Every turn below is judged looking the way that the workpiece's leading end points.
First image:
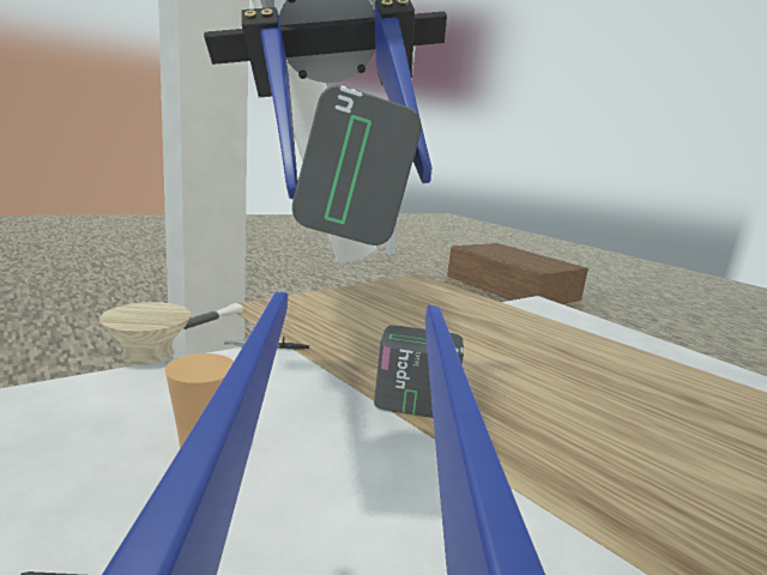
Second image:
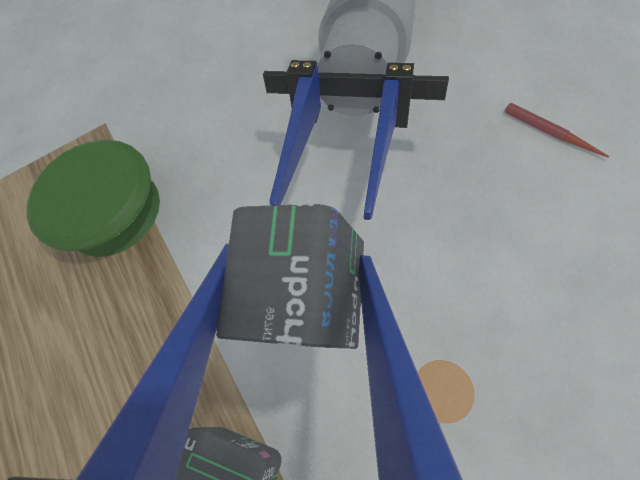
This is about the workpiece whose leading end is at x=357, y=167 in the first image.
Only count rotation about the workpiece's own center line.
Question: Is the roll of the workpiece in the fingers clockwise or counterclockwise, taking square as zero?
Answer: counterclockwise
